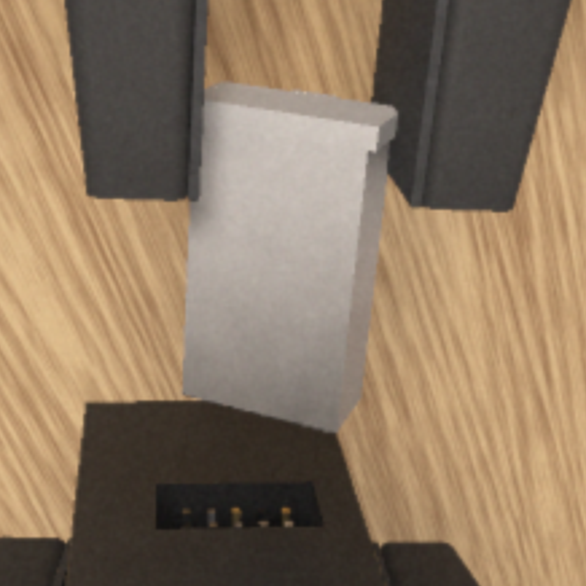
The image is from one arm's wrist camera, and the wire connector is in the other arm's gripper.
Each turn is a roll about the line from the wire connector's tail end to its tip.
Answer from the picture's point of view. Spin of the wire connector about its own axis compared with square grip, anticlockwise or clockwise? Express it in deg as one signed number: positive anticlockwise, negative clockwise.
-27
